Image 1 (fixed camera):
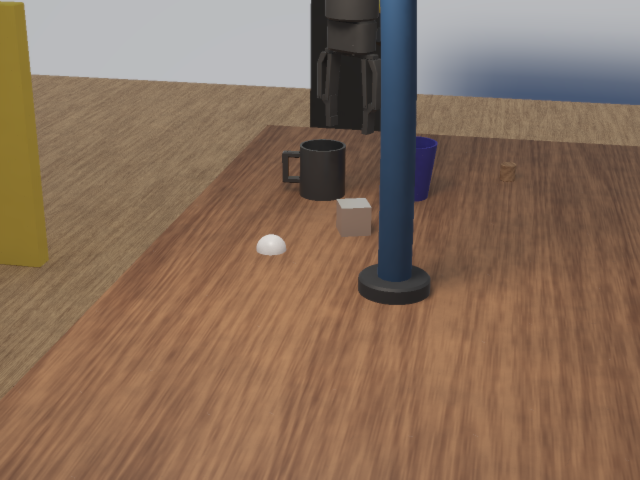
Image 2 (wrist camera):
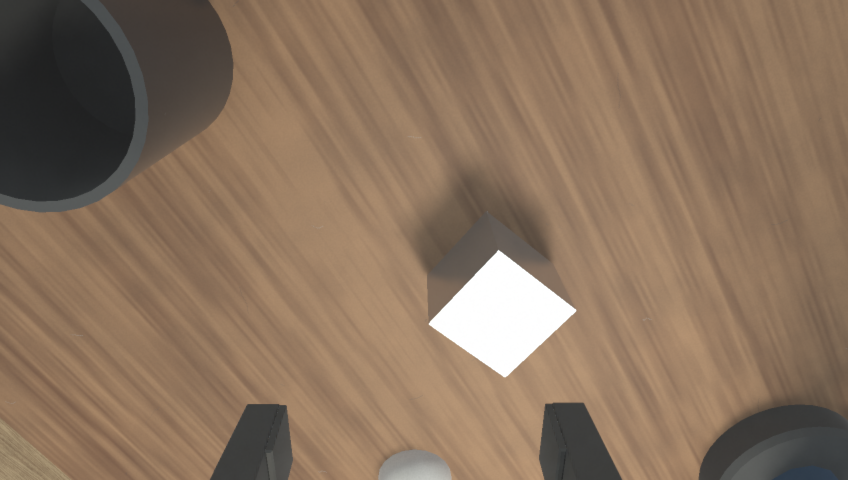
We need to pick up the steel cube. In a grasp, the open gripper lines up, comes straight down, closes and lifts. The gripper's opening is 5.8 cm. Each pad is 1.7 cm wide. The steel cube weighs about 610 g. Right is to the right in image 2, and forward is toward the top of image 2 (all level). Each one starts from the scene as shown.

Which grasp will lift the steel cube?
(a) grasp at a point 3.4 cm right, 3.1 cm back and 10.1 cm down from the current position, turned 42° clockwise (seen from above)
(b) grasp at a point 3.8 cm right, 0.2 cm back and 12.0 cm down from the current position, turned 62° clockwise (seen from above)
(a)

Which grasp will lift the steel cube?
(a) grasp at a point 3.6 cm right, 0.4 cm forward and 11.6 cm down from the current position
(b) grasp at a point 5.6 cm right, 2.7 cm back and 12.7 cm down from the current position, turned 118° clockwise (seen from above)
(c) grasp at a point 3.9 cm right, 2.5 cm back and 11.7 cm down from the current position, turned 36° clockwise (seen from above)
(c)

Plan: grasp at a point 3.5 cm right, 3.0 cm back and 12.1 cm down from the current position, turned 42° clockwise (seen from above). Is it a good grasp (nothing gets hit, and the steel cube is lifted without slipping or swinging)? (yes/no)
yes
